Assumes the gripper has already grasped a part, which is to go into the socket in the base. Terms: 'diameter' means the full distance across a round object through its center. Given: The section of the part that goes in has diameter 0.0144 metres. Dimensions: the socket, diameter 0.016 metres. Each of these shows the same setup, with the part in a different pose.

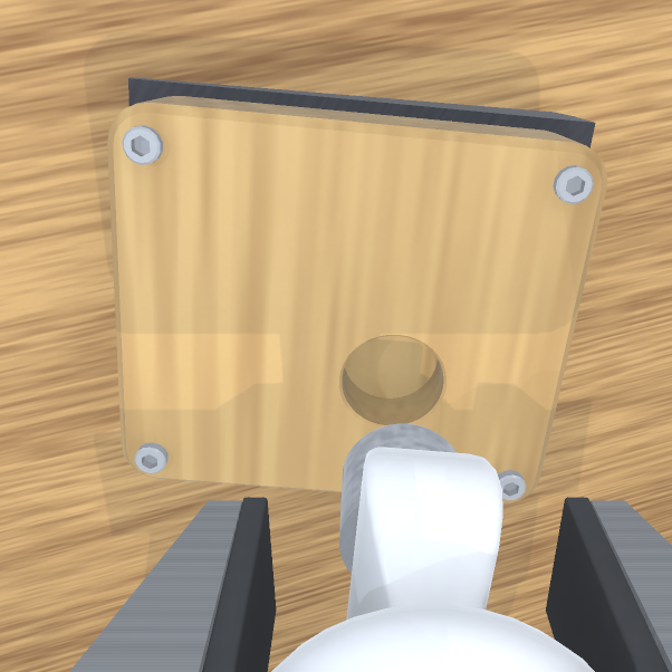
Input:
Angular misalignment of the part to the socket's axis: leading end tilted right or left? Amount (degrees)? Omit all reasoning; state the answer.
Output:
0 degrees

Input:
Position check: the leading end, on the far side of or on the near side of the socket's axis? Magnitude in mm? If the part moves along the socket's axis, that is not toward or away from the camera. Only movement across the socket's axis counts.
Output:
Near side, 0.2 mm

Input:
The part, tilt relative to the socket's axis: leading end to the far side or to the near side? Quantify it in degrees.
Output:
0 degrees
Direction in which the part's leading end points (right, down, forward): [0.00, -0.33, 0.94]

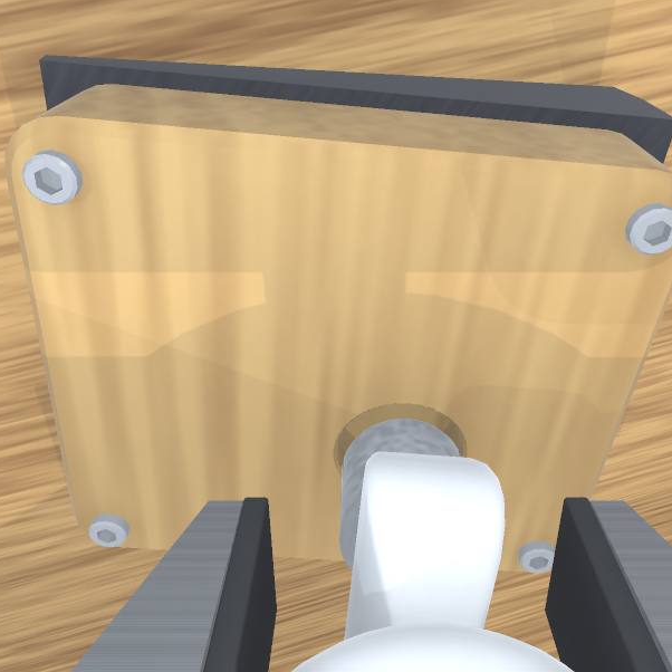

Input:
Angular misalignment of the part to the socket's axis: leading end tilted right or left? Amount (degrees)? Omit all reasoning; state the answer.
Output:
Left, 1 degree

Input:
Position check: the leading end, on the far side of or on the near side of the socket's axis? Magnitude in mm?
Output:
Near side, 0.5 mm

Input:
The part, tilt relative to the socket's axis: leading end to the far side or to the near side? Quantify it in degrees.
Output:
Far side, 5 degrees
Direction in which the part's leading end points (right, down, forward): [0.00, -0.40, 0.92]

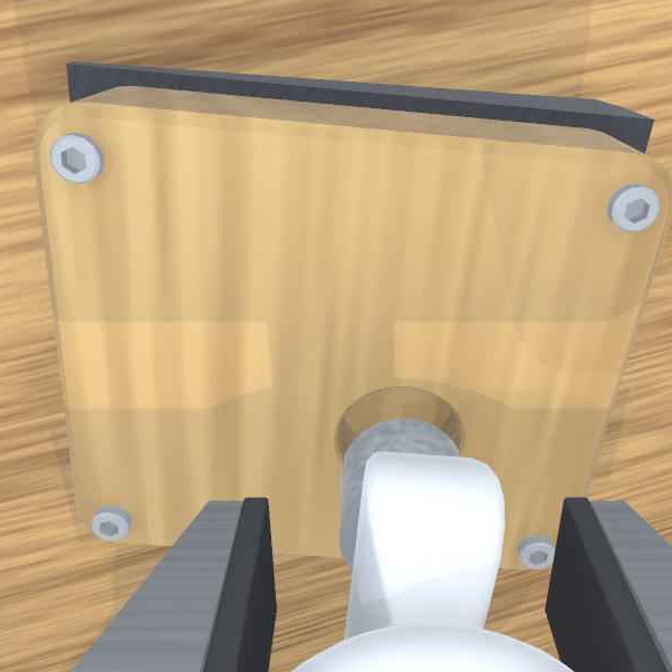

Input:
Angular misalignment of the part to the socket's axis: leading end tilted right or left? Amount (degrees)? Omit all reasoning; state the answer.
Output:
0 degrees

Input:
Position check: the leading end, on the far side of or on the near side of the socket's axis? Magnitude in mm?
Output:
0.0 mm

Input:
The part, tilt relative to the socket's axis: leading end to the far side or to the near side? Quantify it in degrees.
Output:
0 degrees
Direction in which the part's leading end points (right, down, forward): [0.00, -0.40, 0.92]

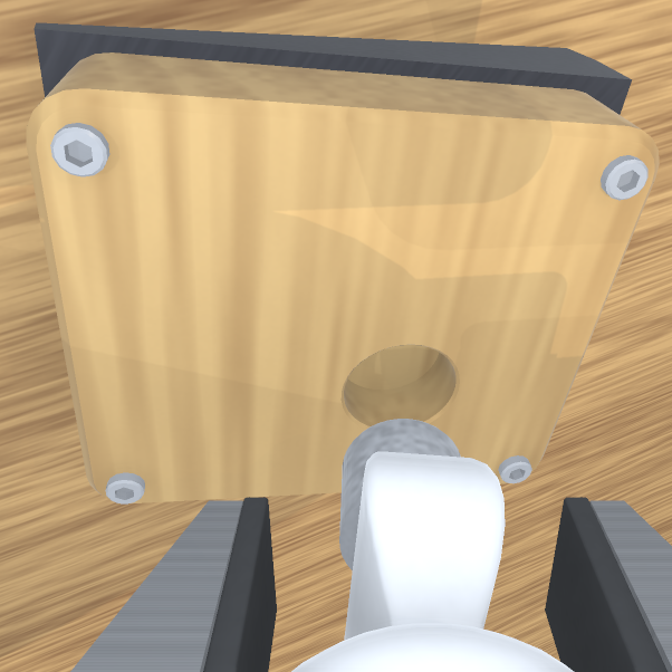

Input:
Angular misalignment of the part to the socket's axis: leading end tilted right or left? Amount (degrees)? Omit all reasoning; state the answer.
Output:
Right, 6 degrees

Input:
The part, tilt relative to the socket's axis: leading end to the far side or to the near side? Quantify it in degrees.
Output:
Far side, 11 degrees
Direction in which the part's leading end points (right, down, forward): [0.00, -0.40, 0.92]

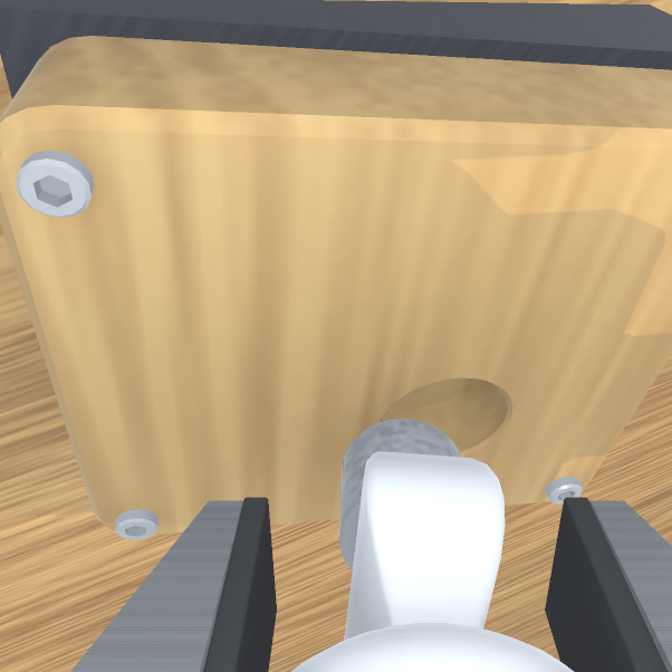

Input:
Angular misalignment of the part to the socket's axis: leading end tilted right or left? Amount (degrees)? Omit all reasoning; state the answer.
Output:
Right, 4 degrees

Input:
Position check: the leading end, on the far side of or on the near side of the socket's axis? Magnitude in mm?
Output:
Far side, 2.7 mm

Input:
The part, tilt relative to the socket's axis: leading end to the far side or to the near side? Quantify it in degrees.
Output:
Far side, 18 degrees
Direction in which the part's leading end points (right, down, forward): [0.00, -0.40, 0.92]

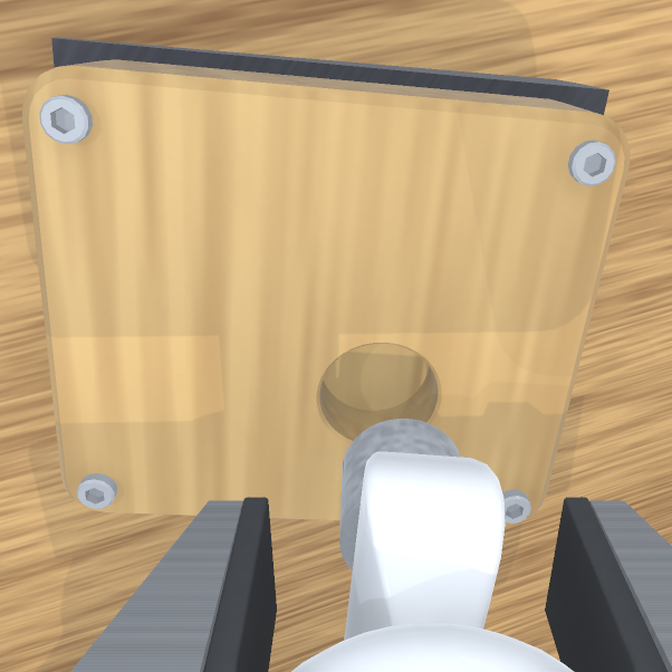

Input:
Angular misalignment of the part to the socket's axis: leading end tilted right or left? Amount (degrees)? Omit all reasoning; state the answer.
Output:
Right, 3 degrees

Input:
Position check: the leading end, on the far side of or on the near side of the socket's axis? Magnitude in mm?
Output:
Far side, 3.8 mm

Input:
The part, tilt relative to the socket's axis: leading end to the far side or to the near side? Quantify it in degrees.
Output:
Near side, 1 degree
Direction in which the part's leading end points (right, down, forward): [0.00, -0.40, 0.92]

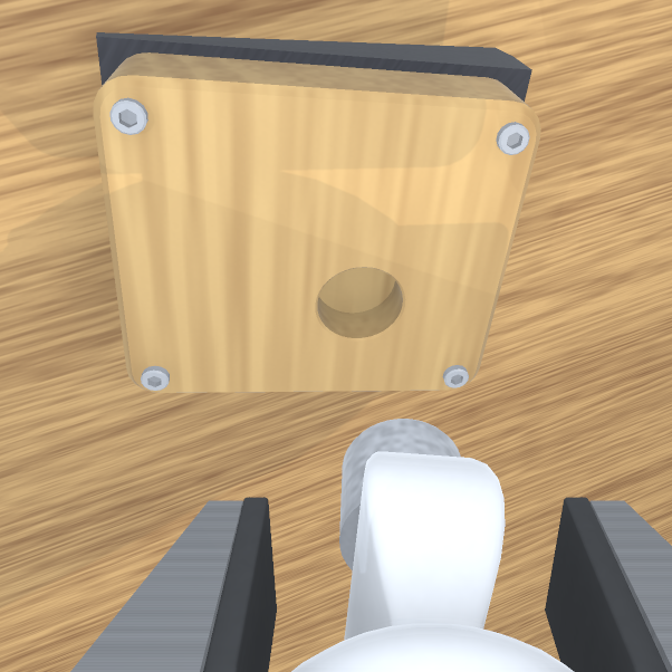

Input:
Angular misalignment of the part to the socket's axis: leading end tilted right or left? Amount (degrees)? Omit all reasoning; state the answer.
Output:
Right, 5 degrees

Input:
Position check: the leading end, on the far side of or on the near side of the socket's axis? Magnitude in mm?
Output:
Near side, 5.8 mm

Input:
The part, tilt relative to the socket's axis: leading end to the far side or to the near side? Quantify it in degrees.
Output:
Far side, 10 degrees
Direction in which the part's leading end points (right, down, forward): [0.00, -0.40, 0.92]

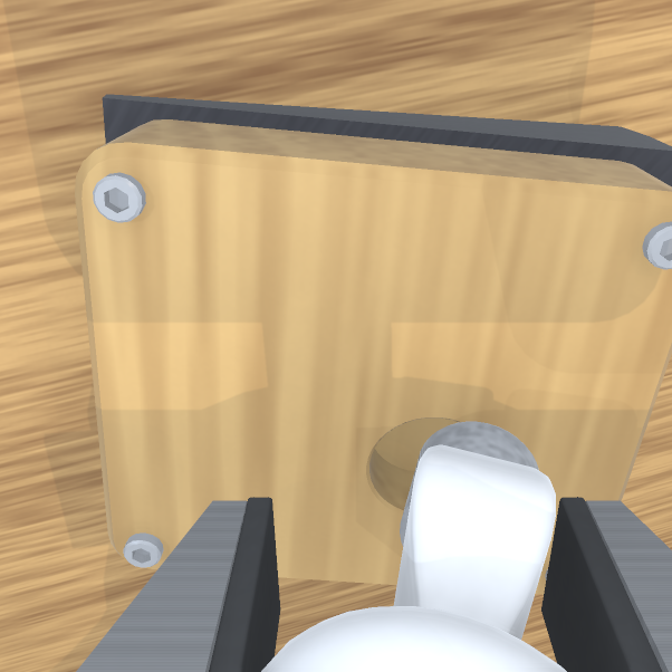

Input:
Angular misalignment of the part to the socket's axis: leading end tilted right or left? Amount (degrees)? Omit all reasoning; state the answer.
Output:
Right, 15 degrees

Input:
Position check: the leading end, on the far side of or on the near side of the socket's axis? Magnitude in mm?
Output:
Near side, 2.5 mm

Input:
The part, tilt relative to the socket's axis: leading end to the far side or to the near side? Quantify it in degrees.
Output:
Far side, 4 degrees
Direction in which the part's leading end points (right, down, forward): [0.26, -0.37, 0.89]
